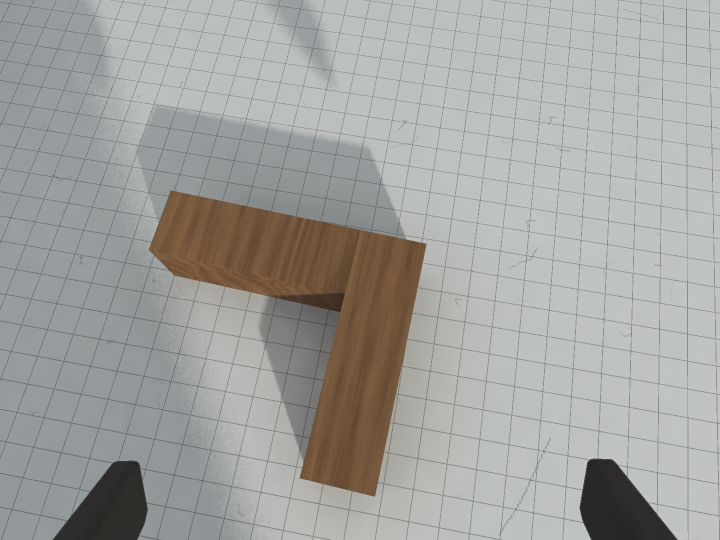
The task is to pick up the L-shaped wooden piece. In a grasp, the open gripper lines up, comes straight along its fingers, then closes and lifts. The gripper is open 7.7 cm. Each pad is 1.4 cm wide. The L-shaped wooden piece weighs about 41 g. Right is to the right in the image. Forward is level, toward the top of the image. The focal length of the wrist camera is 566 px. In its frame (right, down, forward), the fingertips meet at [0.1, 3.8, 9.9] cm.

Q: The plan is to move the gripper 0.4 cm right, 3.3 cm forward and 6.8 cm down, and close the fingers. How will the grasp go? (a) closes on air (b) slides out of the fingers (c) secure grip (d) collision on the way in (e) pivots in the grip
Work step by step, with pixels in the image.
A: Open fingertips: [249, 364] and [501, 363]
Their height above the table: 1.2 cm
Way in: clear.
The fingers overlap it by 2.3 cm from their tips.
Width at the pads: 2.3 cm
Once gripped, the pads press on it head-on.
Weight: about 41 g
Center of mass: [317, 310]
The pads can hold that.
Answer: c
